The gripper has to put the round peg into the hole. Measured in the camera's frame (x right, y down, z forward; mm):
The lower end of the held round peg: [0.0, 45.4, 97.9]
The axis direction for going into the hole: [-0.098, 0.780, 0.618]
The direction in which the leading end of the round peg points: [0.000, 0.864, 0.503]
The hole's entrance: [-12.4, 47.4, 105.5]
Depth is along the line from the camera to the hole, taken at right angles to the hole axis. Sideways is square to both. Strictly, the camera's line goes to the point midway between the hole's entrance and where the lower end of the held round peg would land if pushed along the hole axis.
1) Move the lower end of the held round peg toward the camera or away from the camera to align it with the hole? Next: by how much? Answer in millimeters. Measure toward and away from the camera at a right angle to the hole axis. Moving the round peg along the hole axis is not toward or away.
Away, 3.9 mm
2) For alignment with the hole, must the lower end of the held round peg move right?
No
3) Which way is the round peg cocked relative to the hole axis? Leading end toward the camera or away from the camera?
Toward
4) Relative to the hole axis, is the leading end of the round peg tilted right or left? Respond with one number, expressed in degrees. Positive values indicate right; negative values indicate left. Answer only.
6
